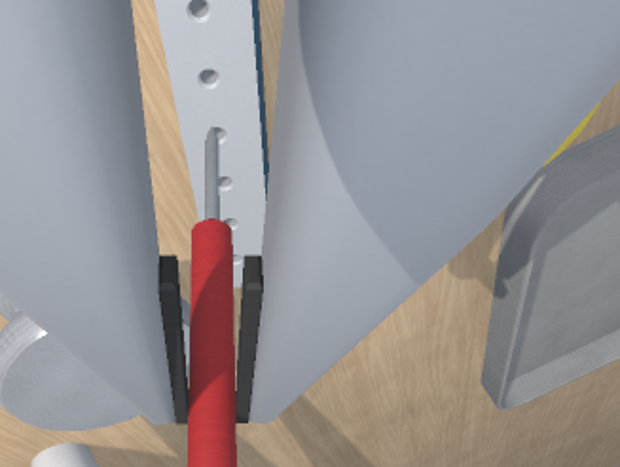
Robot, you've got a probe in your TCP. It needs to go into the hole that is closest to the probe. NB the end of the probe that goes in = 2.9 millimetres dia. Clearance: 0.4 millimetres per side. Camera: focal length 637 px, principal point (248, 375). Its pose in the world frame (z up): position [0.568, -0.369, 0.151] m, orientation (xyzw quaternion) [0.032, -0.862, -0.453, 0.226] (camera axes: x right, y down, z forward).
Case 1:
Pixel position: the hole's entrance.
(209, 79)

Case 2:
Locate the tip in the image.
(212, 126)

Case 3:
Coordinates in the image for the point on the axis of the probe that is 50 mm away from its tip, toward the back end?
(212, 331)

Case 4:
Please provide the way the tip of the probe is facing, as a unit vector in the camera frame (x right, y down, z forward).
[-0.03, -0.89, 0.46]

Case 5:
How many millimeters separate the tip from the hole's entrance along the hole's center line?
17.3 mm

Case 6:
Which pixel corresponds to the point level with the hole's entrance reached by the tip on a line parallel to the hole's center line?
(208, 74)

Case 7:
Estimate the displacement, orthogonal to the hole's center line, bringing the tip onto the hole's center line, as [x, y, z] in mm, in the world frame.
[-0.3, 1.0, 0.0]

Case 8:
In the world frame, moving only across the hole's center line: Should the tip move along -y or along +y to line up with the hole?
+y

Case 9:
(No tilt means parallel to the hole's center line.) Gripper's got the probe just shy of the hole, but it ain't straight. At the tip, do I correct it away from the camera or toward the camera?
Away

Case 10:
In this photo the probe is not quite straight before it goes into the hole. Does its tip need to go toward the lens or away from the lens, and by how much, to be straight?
Away from the lens, 2°

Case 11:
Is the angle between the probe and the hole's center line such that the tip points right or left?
Right

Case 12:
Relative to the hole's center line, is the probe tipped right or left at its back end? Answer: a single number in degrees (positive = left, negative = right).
2

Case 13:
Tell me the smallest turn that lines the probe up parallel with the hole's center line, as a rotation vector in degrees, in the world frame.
[3, -2, -1]

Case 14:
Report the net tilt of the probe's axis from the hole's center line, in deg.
3°
